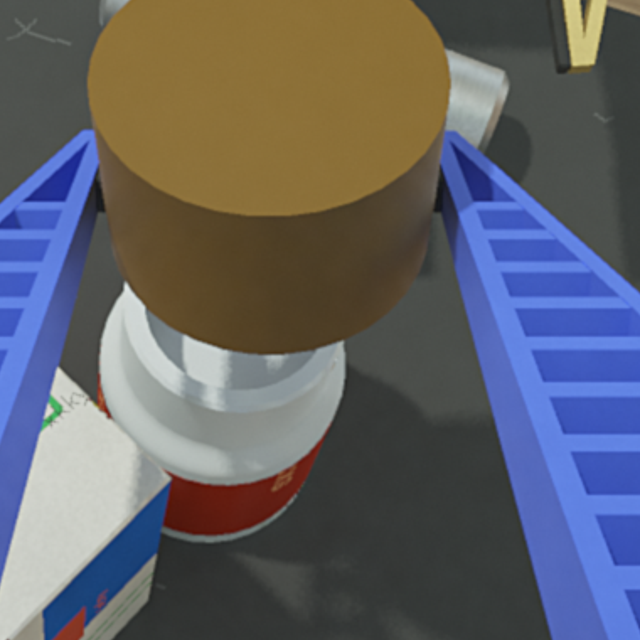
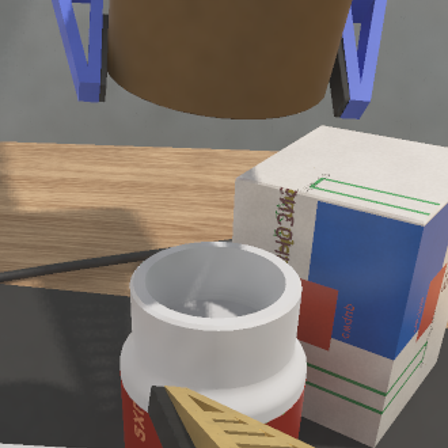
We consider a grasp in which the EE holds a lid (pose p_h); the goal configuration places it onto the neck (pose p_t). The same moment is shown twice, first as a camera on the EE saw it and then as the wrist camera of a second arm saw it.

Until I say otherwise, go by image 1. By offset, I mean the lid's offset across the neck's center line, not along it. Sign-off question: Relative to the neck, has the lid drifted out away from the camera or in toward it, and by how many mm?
In toward the camera, 8.2 mm

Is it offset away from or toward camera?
Toward

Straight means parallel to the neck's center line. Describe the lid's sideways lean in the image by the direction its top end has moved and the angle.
Left, 8.5°

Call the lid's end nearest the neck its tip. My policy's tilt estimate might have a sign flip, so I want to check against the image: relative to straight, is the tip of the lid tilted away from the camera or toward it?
The tip is tilted toward the camera.

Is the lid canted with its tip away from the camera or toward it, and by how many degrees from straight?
Tip toward the camera, 5.0°

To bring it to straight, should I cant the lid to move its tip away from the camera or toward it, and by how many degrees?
Tip away from the camera, 5.0°
